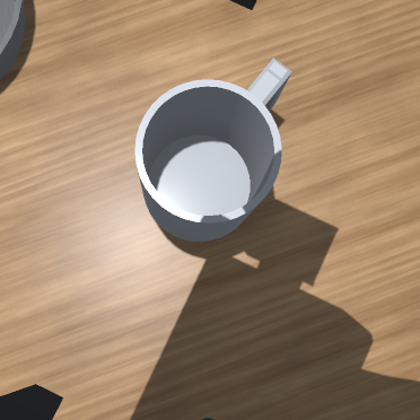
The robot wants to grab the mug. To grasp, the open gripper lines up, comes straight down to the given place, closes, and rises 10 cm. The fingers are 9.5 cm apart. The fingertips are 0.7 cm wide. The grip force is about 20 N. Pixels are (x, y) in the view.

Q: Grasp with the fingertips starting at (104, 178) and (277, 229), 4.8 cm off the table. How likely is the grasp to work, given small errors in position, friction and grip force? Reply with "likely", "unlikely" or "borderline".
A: borderline
